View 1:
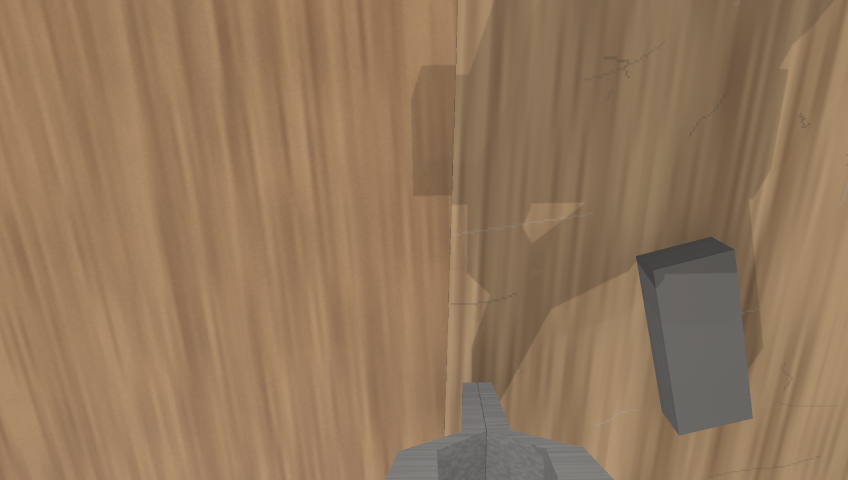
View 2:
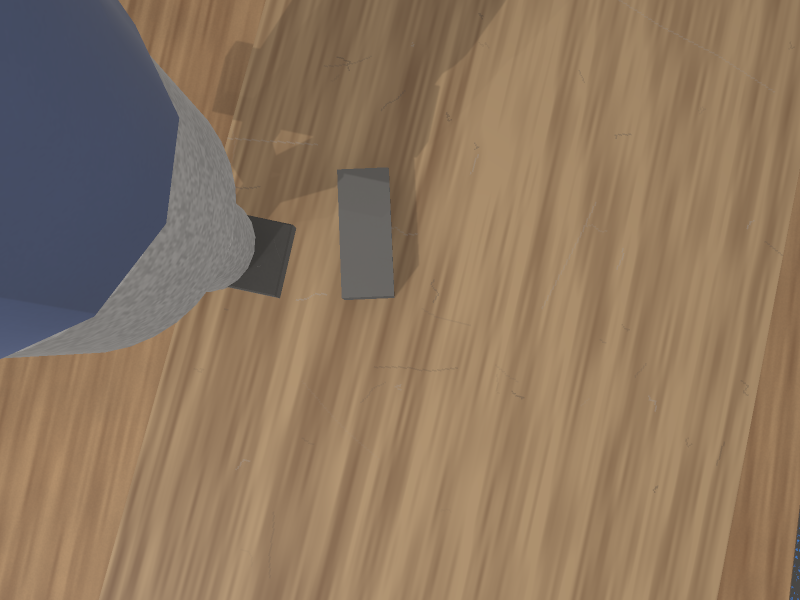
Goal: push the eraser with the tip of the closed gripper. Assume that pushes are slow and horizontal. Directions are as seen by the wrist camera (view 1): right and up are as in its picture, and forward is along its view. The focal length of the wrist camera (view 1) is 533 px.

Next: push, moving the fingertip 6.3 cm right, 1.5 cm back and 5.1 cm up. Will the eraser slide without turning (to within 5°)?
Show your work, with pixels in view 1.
The push goes from (476, 411) to (723, 236).
In view 1, it goes mostly right.
The center of mass is at (694, 338).
The push's line passes above the center of mass.
Pushing right, above the center of mass, turns it clockwise.
Answer: No
